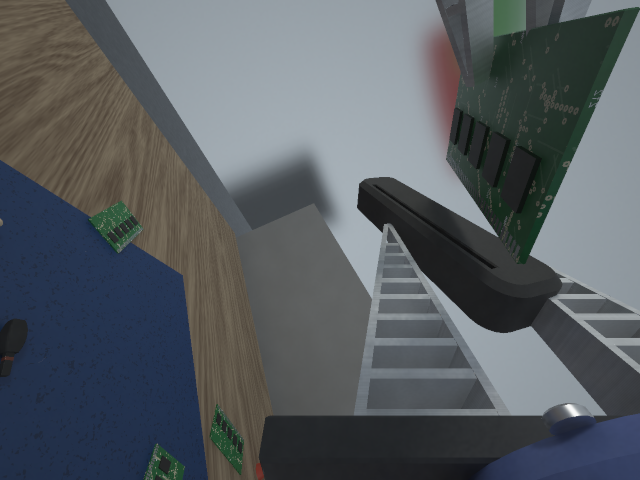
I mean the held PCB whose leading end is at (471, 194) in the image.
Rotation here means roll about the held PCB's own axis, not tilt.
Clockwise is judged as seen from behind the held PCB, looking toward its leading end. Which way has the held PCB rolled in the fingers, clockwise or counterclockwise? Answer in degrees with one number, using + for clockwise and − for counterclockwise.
28
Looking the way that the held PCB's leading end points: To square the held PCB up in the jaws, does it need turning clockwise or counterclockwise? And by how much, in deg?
counterclockwise, 28°
